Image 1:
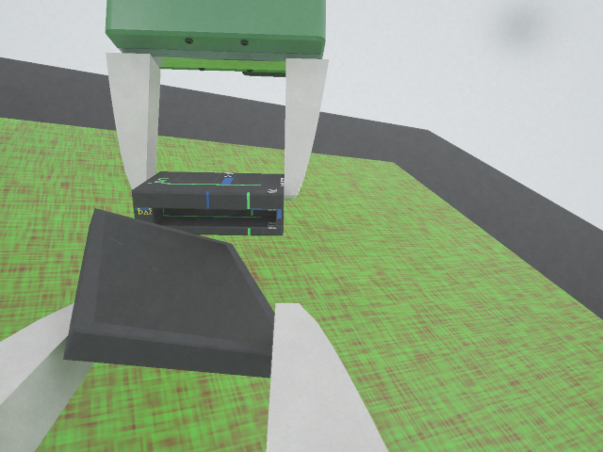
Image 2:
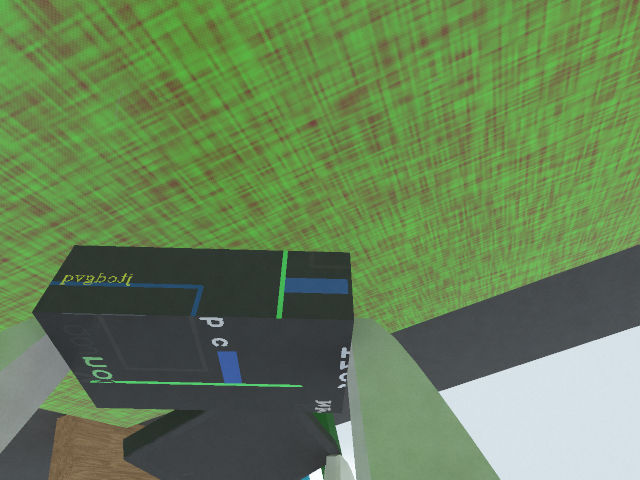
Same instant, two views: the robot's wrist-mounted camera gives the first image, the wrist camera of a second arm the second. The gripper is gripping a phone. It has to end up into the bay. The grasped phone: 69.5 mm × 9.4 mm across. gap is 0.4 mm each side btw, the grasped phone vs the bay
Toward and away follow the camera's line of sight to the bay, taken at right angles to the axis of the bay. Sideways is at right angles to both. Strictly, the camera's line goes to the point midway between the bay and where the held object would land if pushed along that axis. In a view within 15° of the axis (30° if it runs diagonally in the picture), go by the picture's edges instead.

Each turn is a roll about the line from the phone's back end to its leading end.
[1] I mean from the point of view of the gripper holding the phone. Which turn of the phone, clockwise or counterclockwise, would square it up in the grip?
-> Counterclockwise

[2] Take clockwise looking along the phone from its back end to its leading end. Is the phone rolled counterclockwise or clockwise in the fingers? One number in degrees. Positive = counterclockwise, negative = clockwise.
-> -23

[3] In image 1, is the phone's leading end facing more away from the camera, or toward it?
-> Away

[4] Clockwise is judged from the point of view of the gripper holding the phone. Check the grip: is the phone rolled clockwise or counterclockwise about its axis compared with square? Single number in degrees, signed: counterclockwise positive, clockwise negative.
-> -23

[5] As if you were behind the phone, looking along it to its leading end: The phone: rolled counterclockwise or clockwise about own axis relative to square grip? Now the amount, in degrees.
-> Clockwise, 23°
